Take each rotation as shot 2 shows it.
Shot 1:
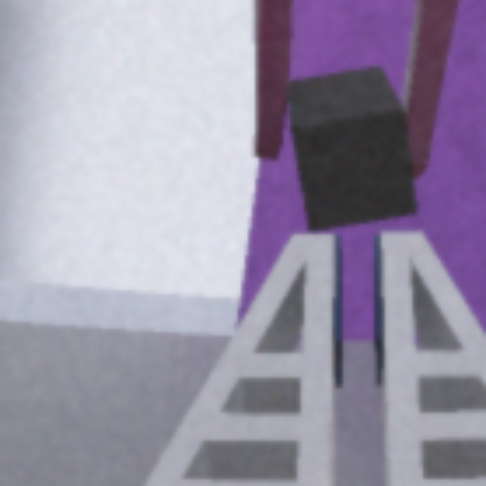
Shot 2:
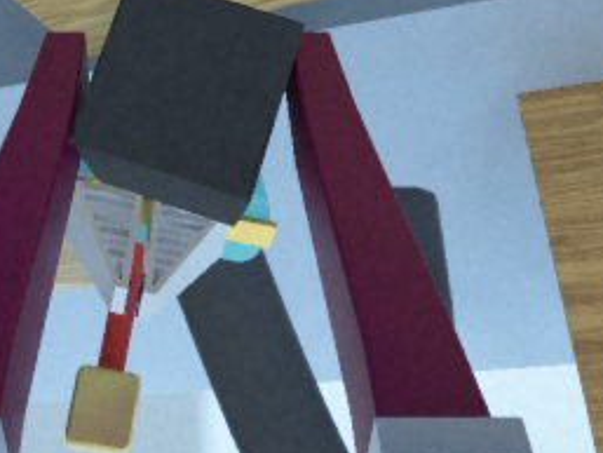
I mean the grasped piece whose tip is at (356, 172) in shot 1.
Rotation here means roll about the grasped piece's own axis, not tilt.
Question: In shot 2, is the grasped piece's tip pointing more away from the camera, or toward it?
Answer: Away
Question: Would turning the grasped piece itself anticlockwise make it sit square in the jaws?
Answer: Yes
